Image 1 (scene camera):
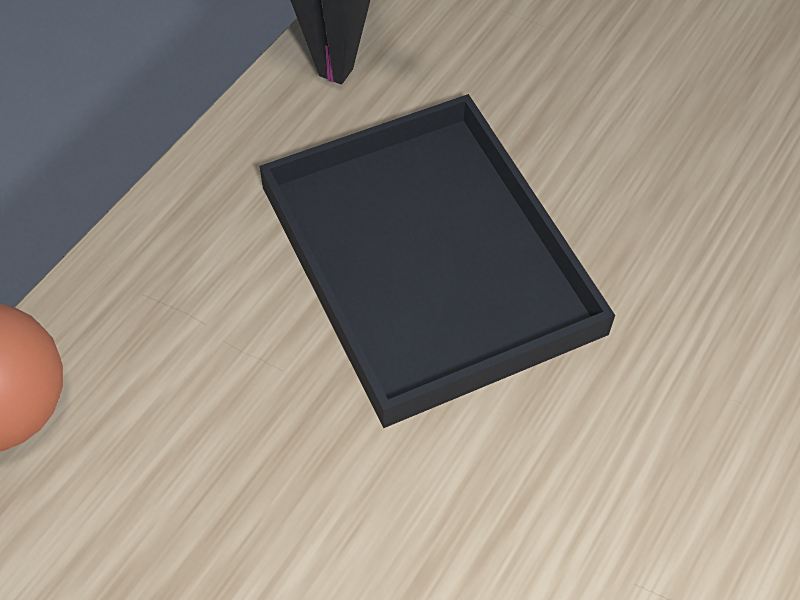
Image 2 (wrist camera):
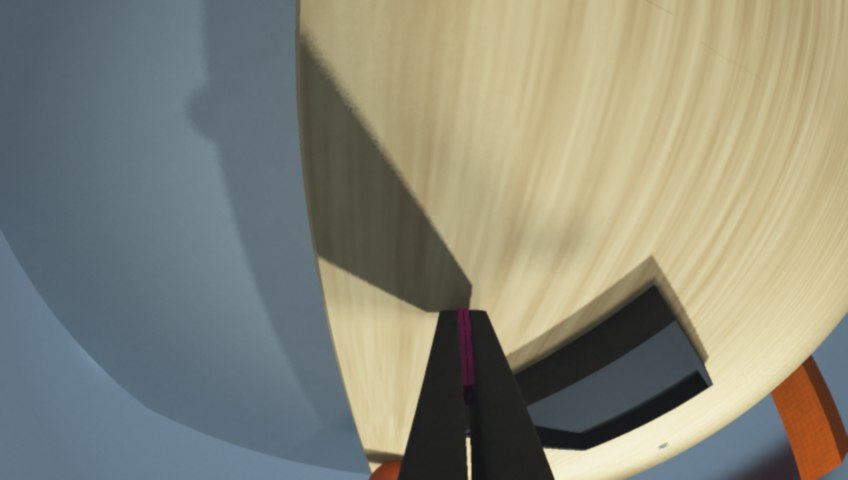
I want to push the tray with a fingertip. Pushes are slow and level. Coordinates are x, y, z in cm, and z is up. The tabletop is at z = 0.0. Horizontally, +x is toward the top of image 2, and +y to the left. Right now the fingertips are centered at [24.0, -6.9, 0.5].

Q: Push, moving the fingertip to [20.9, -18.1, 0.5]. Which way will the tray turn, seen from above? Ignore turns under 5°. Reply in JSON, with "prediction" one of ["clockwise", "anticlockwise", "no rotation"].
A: {"prediction": "clockwise"}

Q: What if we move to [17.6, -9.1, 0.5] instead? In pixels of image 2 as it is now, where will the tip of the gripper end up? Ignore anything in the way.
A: [492, 396]

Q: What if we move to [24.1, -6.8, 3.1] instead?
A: [460, 390]

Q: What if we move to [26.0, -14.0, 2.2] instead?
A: [684, 309]
